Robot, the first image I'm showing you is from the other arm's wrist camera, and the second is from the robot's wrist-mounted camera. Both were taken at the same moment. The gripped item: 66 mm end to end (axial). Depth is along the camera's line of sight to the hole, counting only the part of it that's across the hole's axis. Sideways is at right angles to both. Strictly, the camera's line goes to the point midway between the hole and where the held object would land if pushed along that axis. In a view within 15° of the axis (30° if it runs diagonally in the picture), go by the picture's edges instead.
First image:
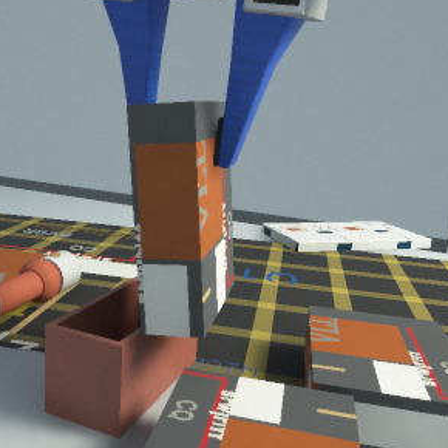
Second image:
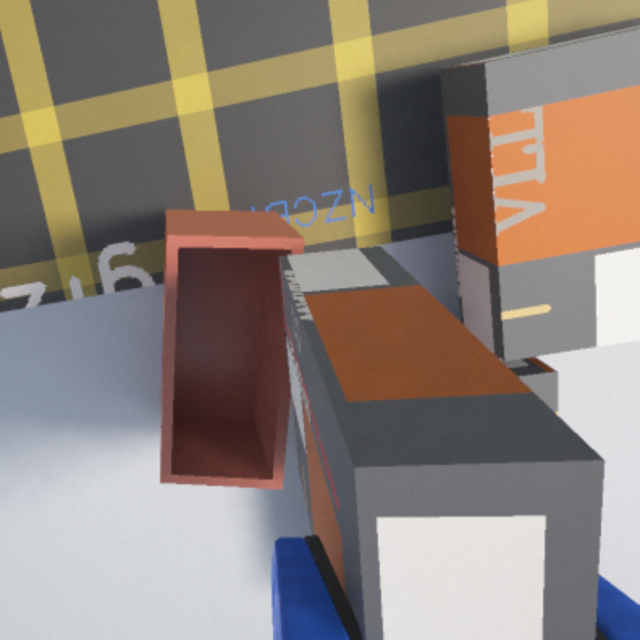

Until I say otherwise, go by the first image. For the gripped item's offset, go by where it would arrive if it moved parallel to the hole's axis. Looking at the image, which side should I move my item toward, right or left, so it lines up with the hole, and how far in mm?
Left, 20.8 mm
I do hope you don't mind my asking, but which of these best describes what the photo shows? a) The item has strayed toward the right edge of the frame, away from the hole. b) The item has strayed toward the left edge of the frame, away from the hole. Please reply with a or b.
a
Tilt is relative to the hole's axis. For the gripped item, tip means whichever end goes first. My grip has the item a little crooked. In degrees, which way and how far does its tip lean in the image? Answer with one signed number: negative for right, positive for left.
-6°
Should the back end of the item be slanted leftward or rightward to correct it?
It should be slanted rightward.
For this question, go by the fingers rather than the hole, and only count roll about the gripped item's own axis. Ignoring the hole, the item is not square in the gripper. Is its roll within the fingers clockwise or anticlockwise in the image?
Anticlockwise
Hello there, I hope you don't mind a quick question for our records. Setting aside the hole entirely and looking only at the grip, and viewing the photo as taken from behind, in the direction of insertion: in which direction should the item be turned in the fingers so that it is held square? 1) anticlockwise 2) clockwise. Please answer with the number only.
2
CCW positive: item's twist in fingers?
+9°
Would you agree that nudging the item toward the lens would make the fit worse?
Yes
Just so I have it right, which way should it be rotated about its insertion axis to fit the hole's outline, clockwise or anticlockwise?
Clockwise
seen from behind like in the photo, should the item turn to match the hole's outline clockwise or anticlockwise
clockwise
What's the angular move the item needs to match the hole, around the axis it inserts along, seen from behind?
9 degrees clockwise
